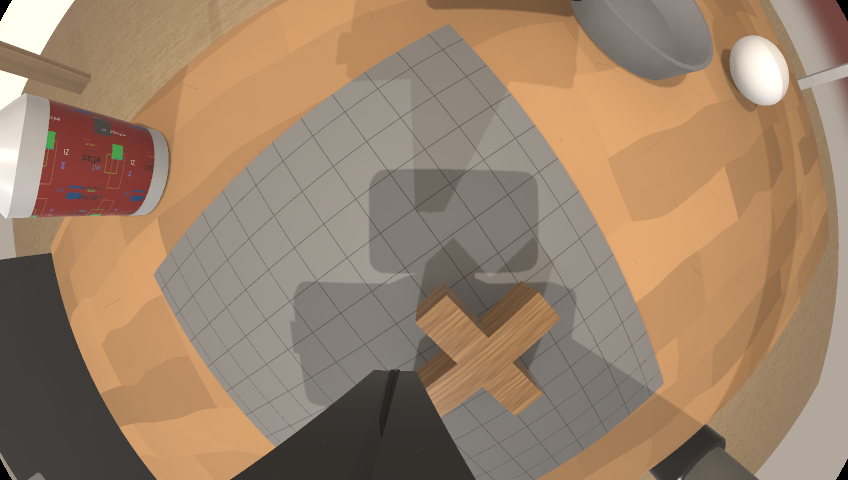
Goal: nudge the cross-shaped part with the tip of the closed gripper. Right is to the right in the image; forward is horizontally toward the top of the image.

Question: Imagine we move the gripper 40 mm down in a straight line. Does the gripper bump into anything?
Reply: No.
